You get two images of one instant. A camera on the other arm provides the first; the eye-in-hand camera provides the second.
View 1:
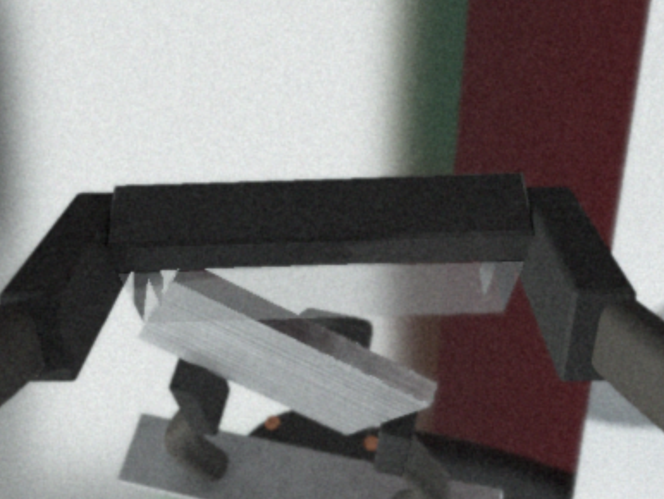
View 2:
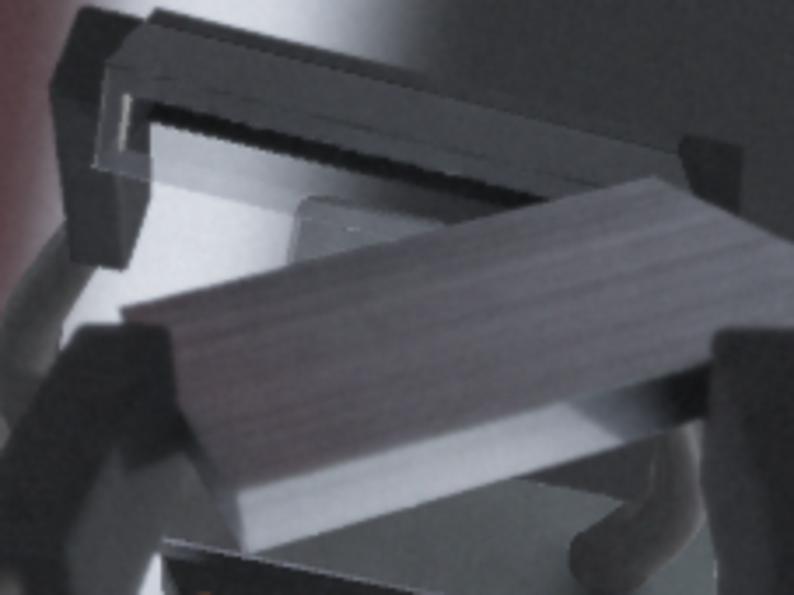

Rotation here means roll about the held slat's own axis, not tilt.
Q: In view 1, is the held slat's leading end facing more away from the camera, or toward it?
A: Toward
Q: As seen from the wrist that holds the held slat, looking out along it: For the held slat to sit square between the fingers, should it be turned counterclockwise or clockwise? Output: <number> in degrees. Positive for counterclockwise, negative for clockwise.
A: -6
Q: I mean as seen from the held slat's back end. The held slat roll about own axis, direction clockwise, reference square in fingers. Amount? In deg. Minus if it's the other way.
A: -6
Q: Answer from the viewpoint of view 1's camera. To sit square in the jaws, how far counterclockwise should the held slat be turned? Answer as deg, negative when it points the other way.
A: 6
